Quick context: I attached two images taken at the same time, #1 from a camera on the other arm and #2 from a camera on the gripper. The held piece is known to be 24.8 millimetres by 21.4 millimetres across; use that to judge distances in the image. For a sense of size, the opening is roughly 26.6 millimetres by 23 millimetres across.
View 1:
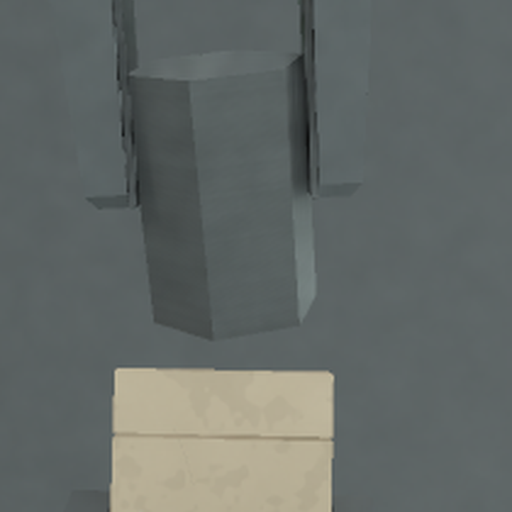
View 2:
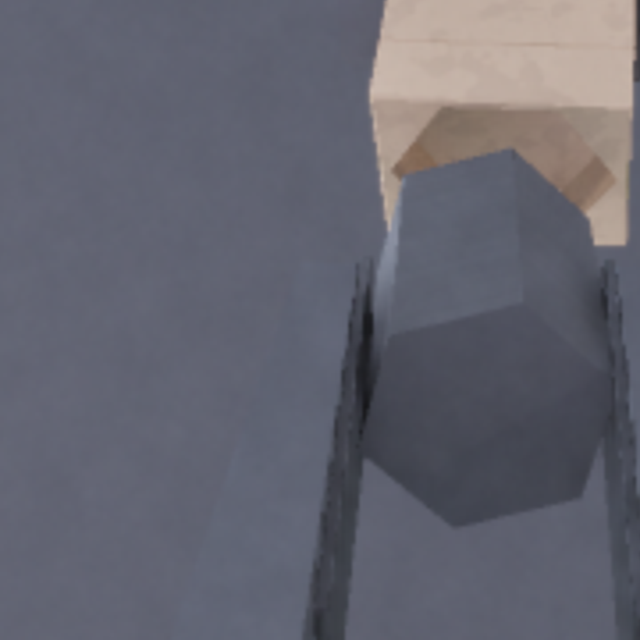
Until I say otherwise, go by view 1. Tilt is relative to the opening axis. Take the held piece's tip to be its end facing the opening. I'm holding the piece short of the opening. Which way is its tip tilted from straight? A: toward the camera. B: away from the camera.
B

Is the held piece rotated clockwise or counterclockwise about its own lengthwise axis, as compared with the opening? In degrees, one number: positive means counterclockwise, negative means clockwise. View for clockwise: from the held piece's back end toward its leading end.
14

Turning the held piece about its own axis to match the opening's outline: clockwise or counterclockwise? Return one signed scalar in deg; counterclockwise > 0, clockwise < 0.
-14

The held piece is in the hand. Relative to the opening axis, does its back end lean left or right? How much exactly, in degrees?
6° left
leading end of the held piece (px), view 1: (236, 308)
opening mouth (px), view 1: (224, 372)
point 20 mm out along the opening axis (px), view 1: (227, 235)
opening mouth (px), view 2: (503, 175)
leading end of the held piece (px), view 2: (483, 245)
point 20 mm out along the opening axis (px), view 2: (489, 319)
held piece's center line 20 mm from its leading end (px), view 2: (485, 335)
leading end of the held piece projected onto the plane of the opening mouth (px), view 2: (490, 179)
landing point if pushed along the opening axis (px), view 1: (235, 373)

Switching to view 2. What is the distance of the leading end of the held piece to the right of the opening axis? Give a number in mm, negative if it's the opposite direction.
-1.5

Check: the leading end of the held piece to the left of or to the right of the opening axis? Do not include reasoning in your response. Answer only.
left

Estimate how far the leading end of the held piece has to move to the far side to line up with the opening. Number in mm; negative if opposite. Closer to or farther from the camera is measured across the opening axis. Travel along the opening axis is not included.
-1.0
